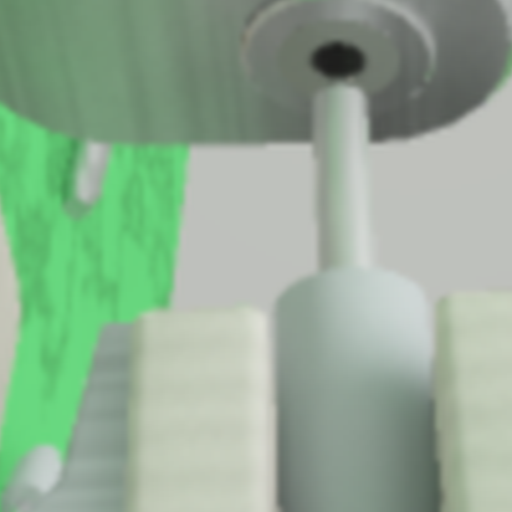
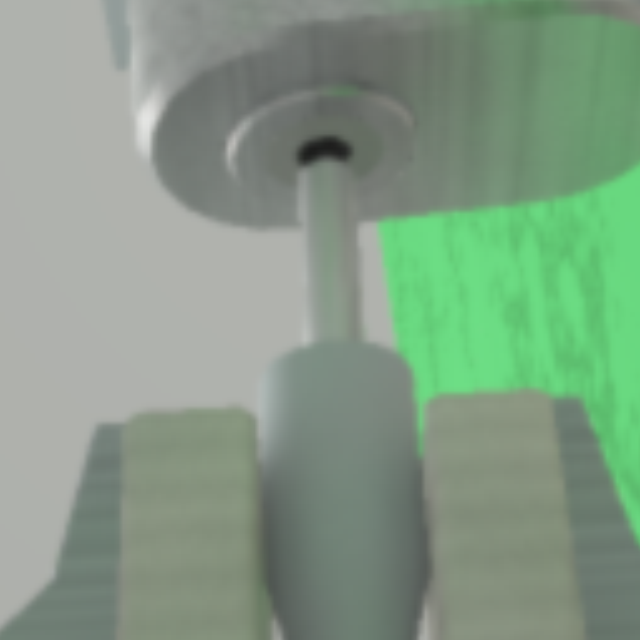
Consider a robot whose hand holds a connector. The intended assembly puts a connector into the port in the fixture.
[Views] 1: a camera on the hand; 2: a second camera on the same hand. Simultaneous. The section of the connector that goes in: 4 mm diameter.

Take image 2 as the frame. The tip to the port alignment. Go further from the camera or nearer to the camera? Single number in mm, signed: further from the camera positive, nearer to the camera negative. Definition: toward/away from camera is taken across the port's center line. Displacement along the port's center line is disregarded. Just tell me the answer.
1
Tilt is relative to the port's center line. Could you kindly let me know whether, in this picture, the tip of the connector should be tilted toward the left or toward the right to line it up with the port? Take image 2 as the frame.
The tip should be tilted toward the left.
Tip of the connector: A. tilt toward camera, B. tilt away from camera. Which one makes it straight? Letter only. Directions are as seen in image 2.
A
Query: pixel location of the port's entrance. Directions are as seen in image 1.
(338, 60)
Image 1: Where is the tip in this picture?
(338, 95)
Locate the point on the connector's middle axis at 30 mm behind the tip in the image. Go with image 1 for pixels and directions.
(358, 476)
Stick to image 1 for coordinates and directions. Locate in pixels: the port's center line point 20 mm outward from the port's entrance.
(329, 287)
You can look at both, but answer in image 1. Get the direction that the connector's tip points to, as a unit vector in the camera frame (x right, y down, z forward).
[-0.07, -0.74, 0.67]
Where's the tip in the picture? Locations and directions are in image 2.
(326, 171)
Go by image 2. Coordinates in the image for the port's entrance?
(324, 153)
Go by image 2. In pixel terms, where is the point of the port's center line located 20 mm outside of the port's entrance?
(356, 389)
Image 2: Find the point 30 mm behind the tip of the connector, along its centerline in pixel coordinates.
(346, 549)
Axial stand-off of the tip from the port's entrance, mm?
2 mm
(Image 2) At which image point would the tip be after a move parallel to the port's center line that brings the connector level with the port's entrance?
(322, 144)
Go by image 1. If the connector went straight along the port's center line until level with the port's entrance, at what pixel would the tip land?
(339, 70)
